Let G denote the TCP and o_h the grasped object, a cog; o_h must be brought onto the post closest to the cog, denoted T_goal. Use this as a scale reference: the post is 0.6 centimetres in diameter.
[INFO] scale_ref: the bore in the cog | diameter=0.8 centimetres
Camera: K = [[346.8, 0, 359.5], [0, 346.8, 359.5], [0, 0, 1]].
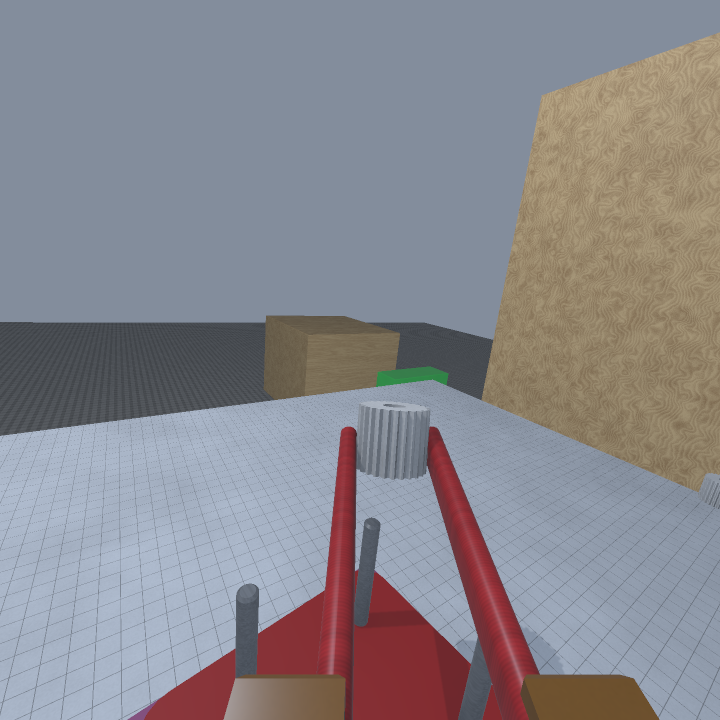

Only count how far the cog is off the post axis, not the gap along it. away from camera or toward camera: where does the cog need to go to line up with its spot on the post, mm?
away from camera, 0.9 mm

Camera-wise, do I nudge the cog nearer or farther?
farther

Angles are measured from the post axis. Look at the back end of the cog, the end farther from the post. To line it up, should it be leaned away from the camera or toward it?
Toward it

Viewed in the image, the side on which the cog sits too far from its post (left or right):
Right

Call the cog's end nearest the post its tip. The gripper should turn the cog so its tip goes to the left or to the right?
So the tip goes to the left.
